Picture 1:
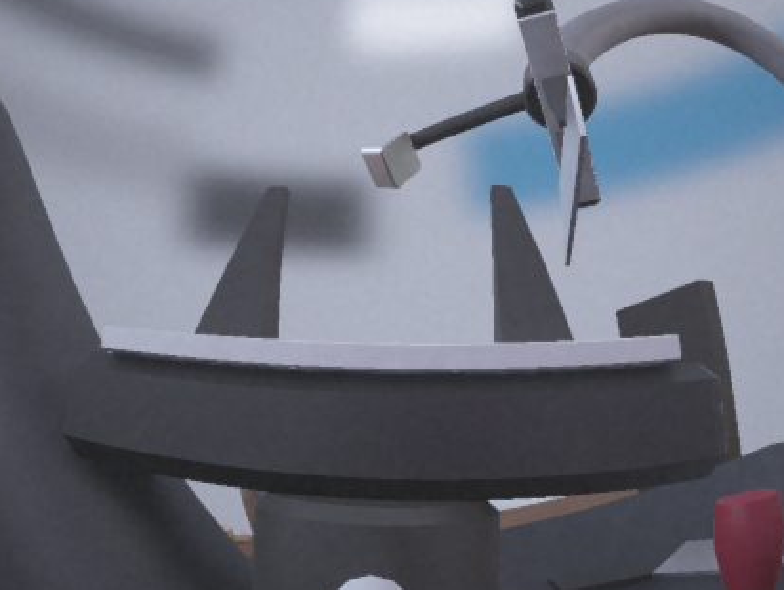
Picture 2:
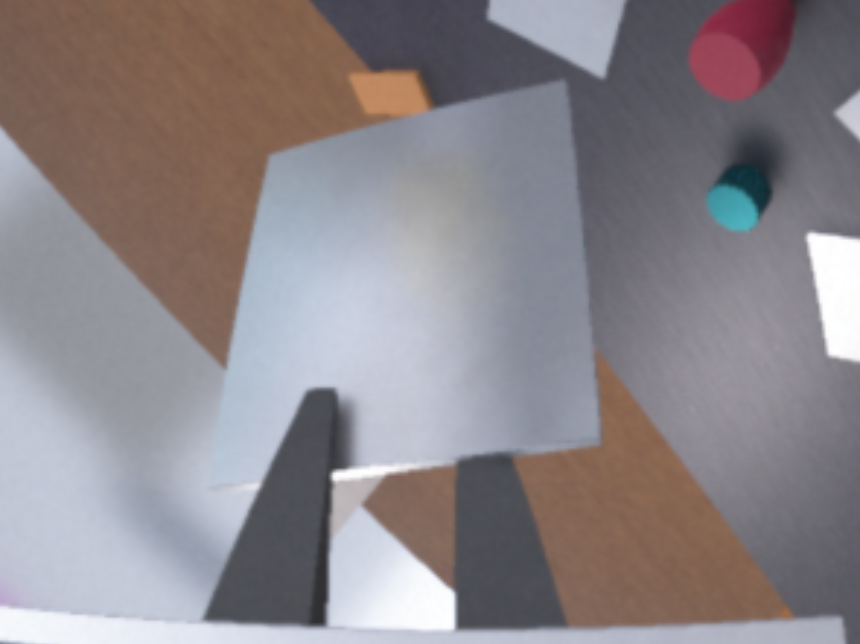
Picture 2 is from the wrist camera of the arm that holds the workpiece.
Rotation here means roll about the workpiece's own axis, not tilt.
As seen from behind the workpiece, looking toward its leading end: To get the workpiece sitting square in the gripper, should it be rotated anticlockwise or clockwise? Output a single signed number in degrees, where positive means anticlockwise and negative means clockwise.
-17

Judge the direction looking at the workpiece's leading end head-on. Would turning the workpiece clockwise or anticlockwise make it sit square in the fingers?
anticlockwise
